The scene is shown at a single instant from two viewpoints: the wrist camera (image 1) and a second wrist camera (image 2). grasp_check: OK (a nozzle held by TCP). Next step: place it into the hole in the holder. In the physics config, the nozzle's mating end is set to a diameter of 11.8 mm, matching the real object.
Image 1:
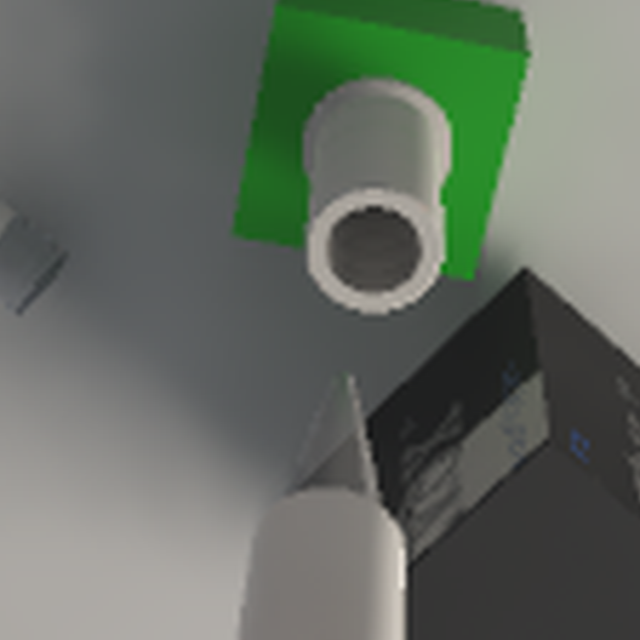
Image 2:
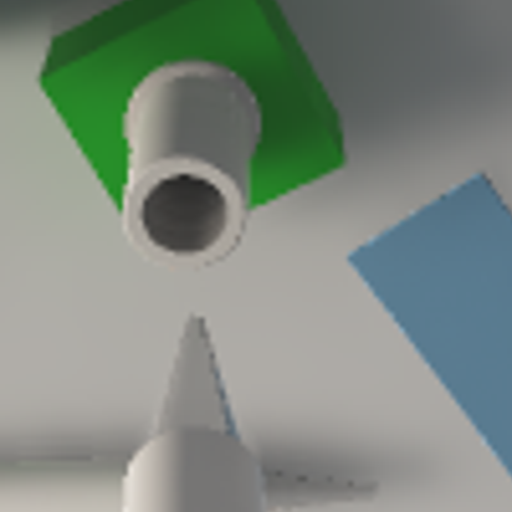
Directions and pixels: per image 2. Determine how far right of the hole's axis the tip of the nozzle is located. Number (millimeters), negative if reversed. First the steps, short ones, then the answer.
Tip at (195, 324), hole at (184, 214)
Gap along the axis ≈ 39.8 mm
Pushed straight in, it lands at (203, 205)
Its miss has a component of 17.5 px right
Scale that way ≈ 7.04 px/mm
Offset = 17.5 / 7.04 = 2.5 mm
So: 2.5
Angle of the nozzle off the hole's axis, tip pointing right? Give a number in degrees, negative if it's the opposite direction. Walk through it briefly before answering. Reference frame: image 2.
Tip at (195, 324)
30 mm back along its center line: (194, 445)
If it were straight, that would be at (187, 443)
The difference has a component of 7.1 px right
At about 9.21 px/mm, that's 7.1 / 9.21 = 0.8 mm
Its rear end leans asin(0.8 / 30) = 2° that way, so its tip points left
So: -2
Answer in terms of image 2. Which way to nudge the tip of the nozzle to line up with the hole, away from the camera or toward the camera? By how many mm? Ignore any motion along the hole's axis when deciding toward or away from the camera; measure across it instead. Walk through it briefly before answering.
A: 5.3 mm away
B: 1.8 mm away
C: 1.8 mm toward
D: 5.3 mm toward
Image 2: tip at (195, 324), hole at (184, 214)
Image 1: tip at (343, 381), hole at (373, 250)
Let g be the gap along the axis, d the offset away from image 2's camera, and s the offset to the right in image 2
s ≈ 2.5 mm
In image 2 it looks 13.5 mm out along the axis: 0.38 g + 0.93 d - 0.01 s = 13.5
In image 1 it looks 14.8 mm out along the axis: 0.38 g - 0.68 d - 0.62 s = 14.8
Solving: g = 39.9 mm, d = -1.8 mm
So: B
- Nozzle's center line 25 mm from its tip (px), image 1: (333, 486)
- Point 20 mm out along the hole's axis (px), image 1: (372, 313)
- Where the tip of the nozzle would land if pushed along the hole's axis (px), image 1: (350, 246)
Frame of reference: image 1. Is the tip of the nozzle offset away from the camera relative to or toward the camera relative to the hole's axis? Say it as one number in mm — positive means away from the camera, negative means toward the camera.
-0.4
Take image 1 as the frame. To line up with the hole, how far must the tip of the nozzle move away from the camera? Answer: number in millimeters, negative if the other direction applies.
0.4
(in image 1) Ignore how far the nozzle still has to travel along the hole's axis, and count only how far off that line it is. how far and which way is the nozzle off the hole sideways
3.0 mm left
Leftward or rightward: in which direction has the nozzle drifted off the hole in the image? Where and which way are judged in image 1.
Leftward
